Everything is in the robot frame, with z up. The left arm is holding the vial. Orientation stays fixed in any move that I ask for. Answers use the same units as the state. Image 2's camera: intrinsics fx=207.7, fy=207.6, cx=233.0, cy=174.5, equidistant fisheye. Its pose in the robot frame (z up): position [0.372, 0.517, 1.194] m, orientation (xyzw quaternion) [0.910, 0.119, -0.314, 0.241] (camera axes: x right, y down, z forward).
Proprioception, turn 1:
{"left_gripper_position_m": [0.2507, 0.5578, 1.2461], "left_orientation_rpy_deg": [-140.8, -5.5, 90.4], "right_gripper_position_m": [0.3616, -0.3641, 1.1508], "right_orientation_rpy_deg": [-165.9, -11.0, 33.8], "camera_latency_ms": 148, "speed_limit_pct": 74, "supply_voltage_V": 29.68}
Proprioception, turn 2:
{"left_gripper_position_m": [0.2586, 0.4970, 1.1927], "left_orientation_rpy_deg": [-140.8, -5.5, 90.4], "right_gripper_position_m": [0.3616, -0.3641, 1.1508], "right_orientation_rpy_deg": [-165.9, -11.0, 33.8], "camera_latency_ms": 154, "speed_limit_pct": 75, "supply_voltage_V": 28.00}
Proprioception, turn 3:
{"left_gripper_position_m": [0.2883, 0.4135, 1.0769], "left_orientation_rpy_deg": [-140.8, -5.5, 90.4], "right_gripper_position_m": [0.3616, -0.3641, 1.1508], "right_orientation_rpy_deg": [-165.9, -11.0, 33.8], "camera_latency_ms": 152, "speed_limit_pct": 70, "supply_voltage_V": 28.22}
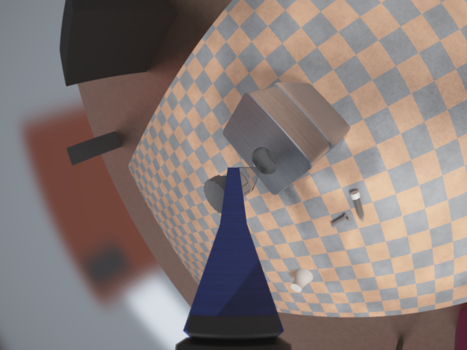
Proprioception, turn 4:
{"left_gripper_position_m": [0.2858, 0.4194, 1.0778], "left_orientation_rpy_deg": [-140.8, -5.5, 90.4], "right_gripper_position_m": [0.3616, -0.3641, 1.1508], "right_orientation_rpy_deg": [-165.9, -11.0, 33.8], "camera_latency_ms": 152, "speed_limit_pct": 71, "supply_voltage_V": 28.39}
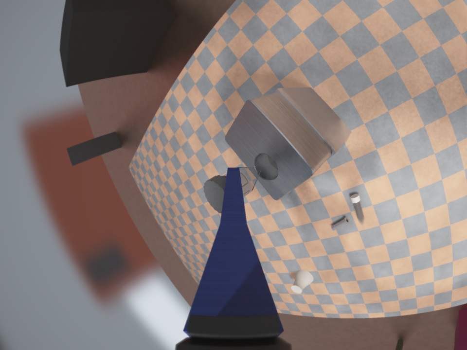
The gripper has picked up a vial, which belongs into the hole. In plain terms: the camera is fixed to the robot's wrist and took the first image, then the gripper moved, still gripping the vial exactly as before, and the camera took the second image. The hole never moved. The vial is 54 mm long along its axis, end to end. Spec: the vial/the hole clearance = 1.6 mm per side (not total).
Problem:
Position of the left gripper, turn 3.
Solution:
[0.2883, 0.4135, 1.0769]

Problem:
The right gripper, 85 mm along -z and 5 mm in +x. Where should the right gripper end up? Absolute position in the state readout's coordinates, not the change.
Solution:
[0.3666, -0.3641, 1.0658]
